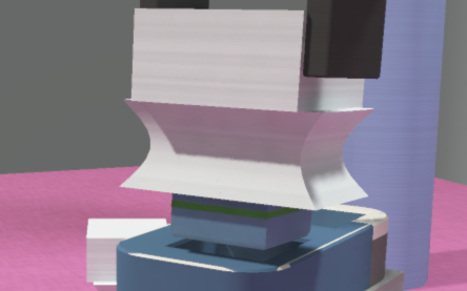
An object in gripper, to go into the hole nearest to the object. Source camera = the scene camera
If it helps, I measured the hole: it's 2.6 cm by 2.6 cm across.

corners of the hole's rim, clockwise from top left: (168, 245), (218, 227), (307, 239), (261, 260)
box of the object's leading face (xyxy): [173, 224, 306, 249]
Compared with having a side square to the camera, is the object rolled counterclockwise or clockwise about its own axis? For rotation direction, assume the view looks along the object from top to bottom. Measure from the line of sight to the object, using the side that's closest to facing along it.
clockwise
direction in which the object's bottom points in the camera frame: [-0.04, 0.98, 0.21]
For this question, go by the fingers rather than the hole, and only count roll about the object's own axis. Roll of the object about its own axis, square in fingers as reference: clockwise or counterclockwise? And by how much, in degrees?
counterclockwise, 19 degrees
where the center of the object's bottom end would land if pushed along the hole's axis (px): (240, 249)
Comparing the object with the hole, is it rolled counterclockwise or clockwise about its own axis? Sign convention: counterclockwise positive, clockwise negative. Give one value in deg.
0
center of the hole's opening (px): (238, 242)
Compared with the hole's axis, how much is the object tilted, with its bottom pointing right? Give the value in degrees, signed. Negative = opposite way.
-1
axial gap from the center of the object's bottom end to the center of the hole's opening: 3.2 mm
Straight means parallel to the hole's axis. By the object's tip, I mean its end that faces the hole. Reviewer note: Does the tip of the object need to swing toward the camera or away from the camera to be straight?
The tip needs to swing 3° away from the camera.
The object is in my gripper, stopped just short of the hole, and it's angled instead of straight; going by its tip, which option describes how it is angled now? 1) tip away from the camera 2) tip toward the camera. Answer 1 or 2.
2
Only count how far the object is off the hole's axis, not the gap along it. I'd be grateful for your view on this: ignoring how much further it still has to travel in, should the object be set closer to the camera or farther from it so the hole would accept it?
farther
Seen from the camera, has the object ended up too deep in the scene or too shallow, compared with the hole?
Too shallow
